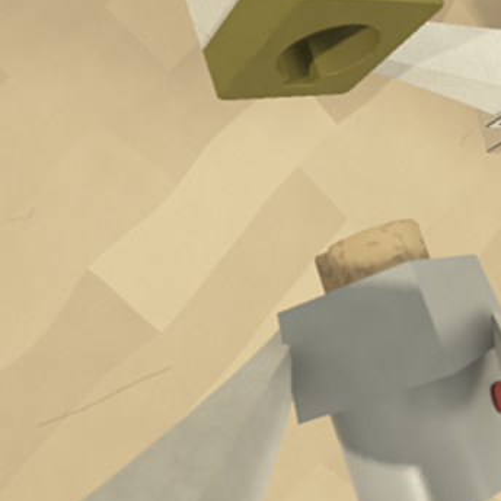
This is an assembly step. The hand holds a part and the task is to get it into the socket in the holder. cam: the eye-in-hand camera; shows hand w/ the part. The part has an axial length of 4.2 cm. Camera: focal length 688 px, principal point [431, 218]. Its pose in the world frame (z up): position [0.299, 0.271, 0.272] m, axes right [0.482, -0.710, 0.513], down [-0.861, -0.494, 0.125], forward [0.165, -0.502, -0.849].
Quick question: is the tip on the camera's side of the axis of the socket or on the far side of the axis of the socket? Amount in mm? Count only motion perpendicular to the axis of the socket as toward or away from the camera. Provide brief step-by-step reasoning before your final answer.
Tip at [371, 235], socket at [329, 53]
Gap along the axis ≈ 30.6 mm
Pushed straight in, it lands at [313, 68]
Its miss has a component of 9.3 px away from the camera
Scale that way ≈ 2.38 px/mm
Offset = 9.3 / 2.38 = 3.9 mm
Answer: 3.9 mm to the far side

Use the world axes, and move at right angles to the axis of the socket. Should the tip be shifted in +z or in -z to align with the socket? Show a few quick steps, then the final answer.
Move right ≈ 3.3 mm, along [0.75, -0.55, 0.38]
Move away from the camera ≈ -3.9 mm, along [0.02, -0.55, -0.83]
z: 3.3 × 0.38 + -3.9 × -0.83 = 4.5 mm
Answer: +z

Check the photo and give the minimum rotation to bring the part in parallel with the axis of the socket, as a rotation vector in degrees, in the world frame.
[0, 0, 0]

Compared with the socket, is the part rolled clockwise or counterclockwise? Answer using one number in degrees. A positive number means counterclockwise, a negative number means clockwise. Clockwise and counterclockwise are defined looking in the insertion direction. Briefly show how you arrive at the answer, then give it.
Across its tip, its midline runs from [327, 253] to [417, 216]
Matched to the socket, that would run from [344, 250] to [401, 218]
So it's rolled about 30° clockwise
Answer: -30

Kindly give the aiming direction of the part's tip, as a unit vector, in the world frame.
[0.66, 0.63, -0.40]
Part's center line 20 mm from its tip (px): [411, 350]
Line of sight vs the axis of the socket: 67°
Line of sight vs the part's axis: 82°
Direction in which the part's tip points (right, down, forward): [-0.33, -0.93, 0.14]
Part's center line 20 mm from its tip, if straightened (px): [411, 350]
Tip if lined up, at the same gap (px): [389, 225]
